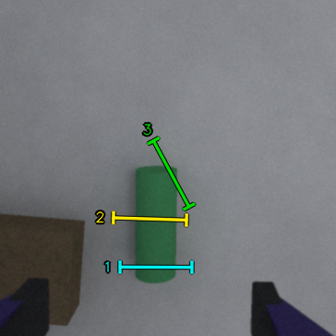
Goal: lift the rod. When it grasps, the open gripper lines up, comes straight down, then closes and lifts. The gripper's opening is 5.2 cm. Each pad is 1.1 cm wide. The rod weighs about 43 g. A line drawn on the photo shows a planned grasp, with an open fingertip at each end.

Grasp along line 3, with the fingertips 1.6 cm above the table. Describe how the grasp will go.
It slips out as the fingers close.
